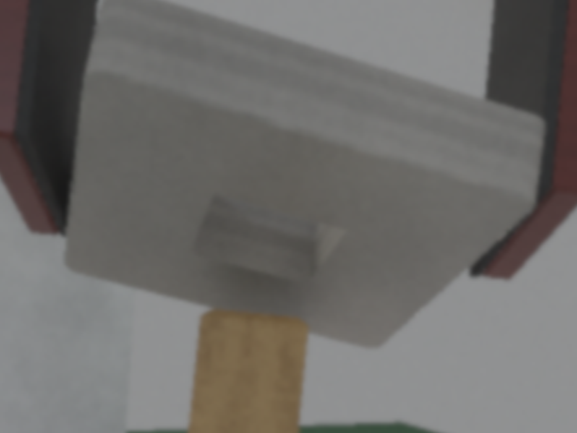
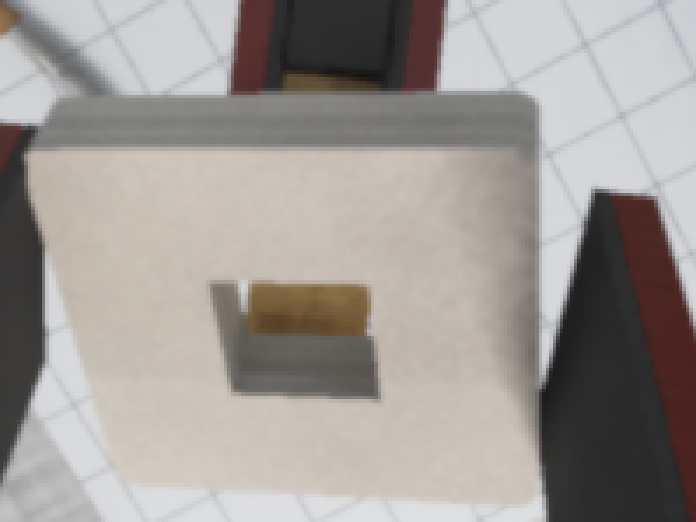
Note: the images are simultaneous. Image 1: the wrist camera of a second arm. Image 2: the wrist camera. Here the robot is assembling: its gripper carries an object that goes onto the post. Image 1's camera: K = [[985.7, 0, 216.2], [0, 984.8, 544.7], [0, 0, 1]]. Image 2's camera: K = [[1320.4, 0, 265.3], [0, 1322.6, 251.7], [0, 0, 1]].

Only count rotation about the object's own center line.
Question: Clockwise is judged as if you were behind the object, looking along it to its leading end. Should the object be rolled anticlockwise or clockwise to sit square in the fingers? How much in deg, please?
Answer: Clockwise, 11°

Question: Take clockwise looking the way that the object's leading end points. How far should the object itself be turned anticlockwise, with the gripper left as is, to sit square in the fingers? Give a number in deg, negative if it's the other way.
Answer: -11

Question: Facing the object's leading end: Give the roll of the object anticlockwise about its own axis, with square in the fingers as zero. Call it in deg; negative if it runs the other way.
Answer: -11
